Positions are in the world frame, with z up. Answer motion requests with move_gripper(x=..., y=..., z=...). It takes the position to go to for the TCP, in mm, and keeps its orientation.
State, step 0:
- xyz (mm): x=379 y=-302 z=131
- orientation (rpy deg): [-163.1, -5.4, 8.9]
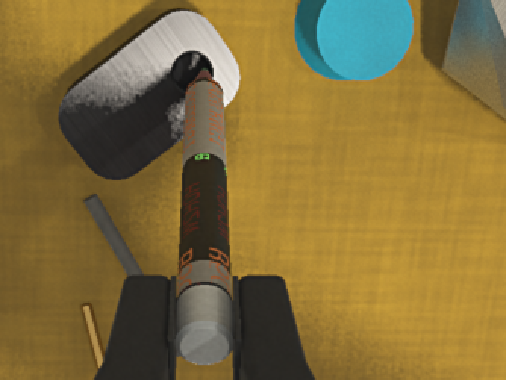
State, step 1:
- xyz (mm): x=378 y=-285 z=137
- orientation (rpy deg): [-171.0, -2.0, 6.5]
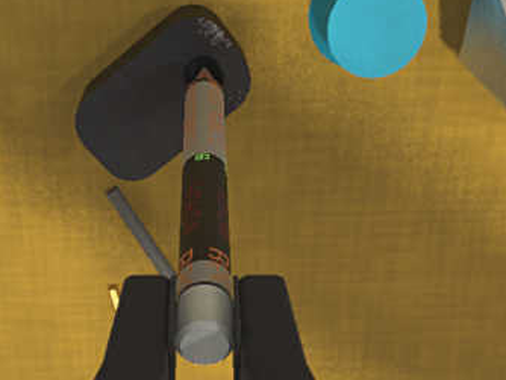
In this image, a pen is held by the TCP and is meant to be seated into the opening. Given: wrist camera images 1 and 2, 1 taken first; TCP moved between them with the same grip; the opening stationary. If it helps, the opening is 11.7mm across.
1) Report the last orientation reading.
[-171.0, -2.0, 6.5]
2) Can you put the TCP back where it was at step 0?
move_gripper(x=379, y=-302, z=131)
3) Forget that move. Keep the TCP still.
move_gripper(x=378, y=-285, z=137)
